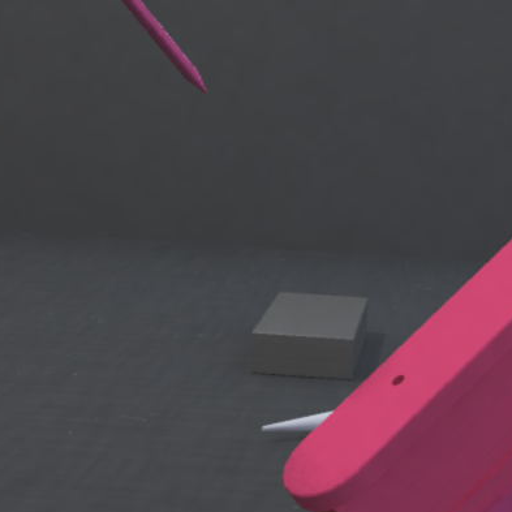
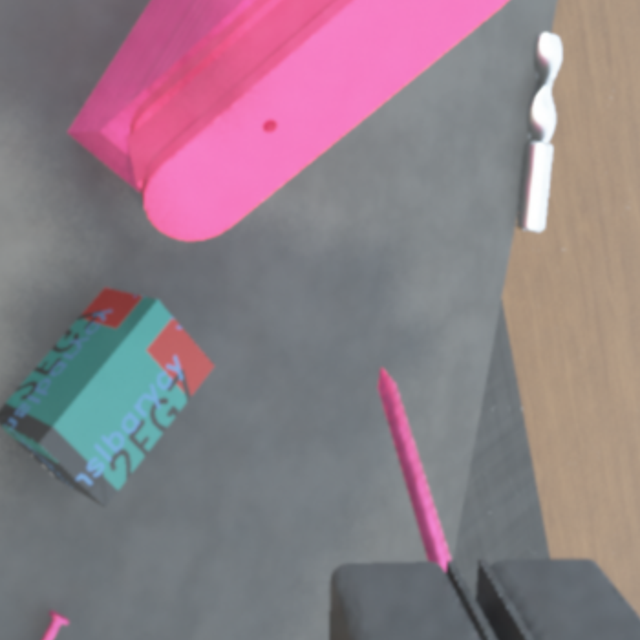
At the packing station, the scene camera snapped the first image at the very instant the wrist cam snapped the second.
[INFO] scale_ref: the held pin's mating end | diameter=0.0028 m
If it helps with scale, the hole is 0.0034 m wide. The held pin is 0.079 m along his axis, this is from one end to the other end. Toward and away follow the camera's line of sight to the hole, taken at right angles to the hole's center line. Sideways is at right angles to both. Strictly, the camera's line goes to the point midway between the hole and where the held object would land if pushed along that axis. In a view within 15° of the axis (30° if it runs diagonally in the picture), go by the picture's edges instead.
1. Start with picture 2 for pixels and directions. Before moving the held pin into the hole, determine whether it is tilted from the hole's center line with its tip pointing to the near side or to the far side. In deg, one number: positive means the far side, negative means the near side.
5.3
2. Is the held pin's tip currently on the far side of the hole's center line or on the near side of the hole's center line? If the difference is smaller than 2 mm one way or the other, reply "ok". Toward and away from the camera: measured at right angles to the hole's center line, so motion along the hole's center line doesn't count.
ok
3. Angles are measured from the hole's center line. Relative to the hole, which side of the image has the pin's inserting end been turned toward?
Right
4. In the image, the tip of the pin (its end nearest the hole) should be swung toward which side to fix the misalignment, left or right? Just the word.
left
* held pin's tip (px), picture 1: (205, 92)
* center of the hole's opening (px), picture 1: (398, 380)
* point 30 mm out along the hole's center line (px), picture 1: (331, 281)
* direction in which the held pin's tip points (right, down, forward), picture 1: [0.58, 0.65, 0.48]
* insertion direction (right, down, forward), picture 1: [0.48, 0.67, 0.57]
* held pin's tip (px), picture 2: (381, 368)
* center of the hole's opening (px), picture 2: (269, 126)
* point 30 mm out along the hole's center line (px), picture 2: (303, 200)
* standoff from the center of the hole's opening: 79.2 mm
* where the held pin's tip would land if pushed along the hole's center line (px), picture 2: (270, 123)
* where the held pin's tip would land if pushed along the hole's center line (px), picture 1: (398, 378)
